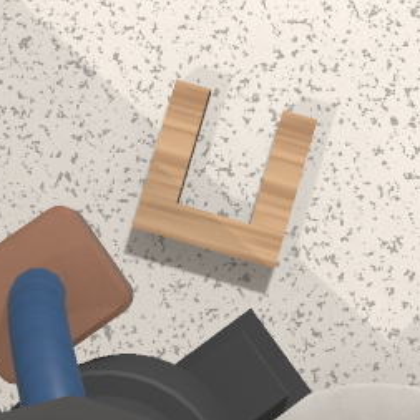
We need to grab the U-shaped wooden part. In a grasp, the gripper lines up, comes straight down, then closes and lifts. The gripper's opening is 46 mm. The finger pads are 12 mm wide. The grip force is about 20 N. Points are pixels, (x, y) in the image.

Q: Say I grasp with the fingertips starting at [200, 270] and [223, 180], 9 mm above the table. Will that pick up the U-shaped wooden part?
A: Yes.
